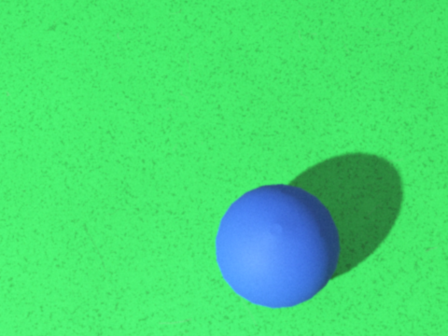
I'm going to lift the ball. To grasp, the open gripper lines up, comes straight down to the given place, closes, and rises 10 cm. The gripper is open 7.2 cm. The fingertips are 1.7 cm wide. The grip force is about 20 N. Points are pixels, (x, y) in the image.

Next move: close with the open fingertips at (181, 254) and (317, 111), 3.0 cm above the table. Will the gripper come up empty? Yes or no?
Yes
